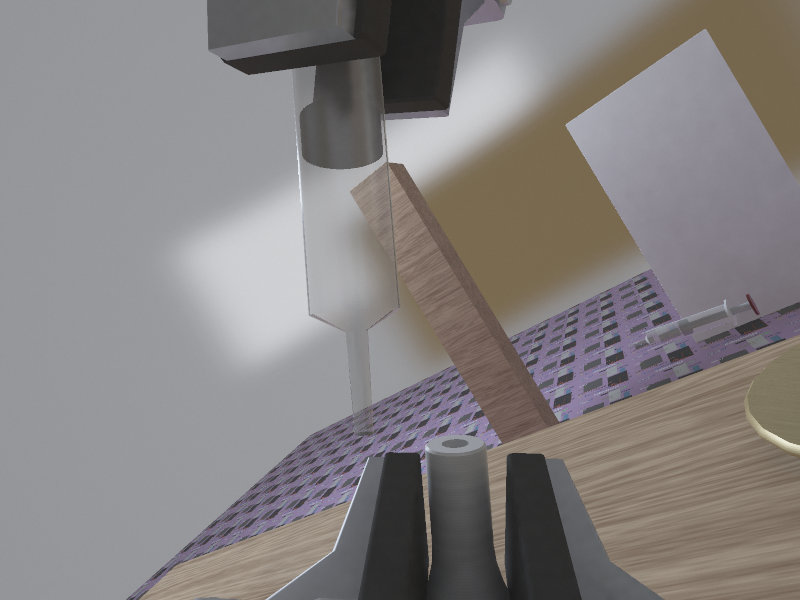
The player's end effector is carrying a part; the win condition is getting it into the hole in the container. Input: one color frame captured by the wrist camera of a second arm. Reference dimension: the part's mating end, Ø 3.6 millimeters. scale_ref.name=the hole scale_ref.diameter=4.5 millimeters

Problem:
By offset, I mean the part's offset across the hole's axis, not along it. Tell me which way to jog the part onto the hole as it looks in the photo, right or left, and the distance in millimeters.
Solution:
Right, 14 millimeters

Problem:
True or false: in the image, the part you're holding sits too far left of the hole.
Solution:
True

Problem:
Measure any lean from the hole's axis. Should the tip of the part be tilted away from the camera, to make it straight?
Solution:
Yes

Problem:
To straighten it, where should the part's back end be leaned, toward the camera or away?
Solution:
It should be leaned toward the camera.

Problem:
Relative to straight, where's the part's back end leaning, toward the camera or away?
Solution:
It's leaning away from the camera.

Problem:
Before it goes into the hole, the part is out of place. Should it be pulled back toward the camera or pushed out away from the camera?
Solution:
Pushed out

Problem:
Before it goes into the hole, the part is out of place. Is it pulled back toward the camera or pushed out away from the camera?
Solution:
Pulled back

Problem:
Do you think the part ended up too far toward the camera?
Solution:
Yes
